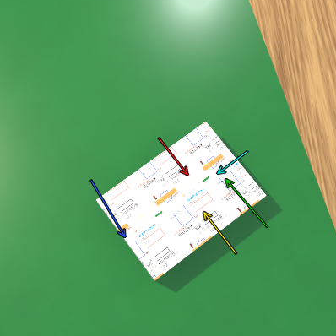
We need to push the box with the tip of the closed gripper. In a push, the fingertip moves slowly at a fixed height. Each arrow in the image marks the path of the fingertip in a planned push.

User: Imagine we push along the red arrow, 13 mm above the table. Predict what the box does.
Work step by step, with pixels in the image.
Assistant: The push goes from (159, 138) to (187, 174).
In the image, it goes mostly down.
The center of mass is at (180, 200).
The push's line passes right of the center of mass.
Pushing down, right of the center of mass, turns it clockwise.
Answer: It slides, and turns clockwise by about 20° (seen from above).
